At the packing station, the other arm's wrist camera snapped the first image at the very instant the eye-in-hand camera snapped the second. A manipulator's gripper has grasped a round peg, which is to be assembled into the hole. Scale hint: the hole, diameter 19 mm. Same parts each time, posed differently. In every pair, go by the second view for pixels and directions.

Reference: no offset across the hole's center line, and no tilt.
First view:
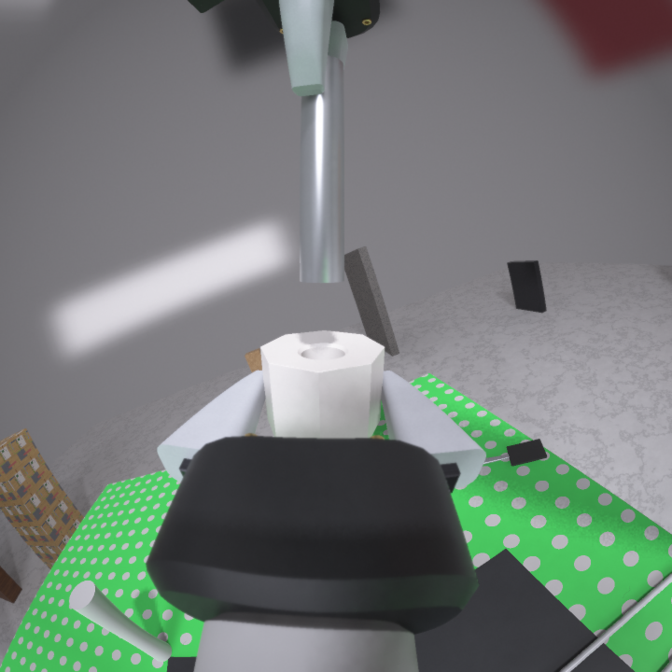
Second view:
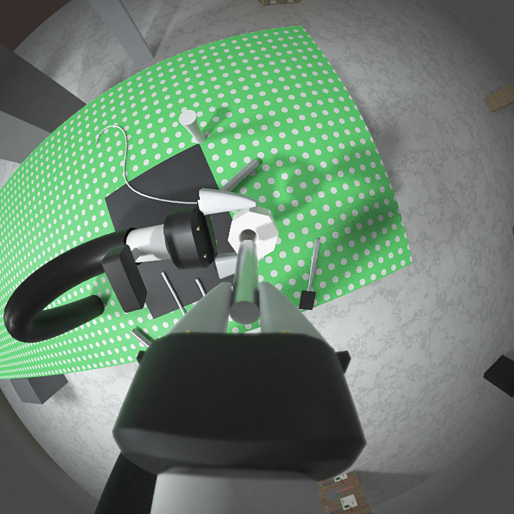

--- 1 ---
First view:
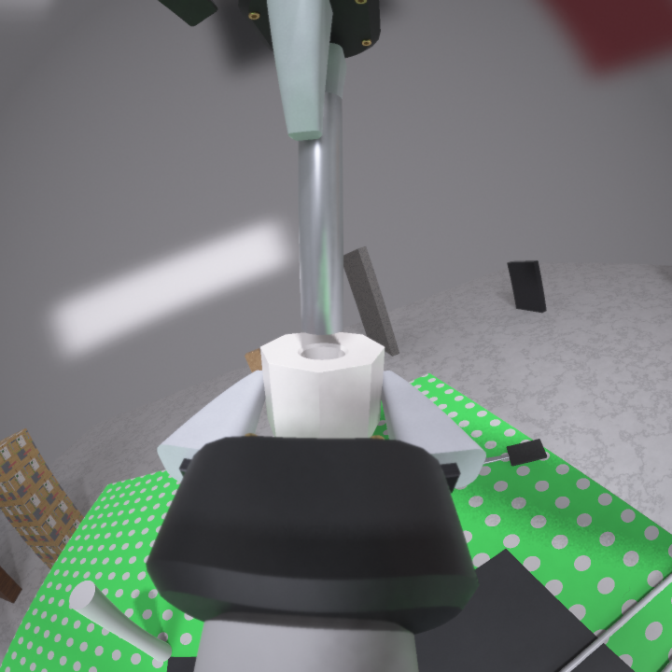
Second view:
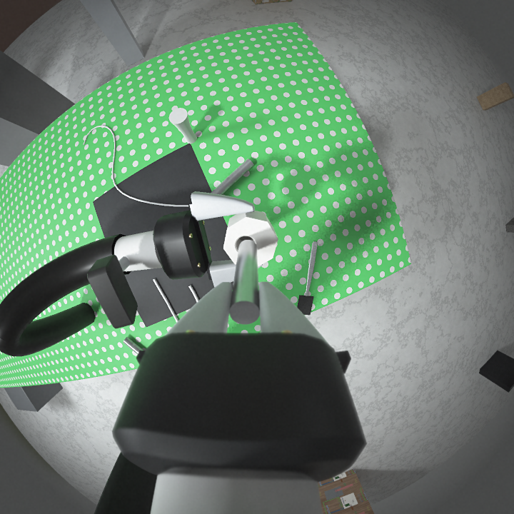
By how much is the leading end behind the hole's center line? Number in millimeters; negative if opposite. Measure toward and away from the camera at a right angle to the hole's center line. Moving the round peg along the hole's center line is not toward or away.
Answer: -0.5
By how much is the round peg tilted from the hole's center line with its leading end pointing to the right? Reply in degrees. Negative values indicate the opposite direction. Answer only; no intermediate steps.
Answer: 2
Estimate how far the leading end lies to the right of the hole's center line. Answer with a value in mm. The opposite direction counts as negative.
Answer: 2.2
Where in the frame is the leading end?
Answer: [247, 248]
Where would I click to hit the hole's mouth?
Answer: [245, 245]
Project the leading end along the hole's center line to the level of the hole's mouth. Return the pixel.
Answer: [247, 244]
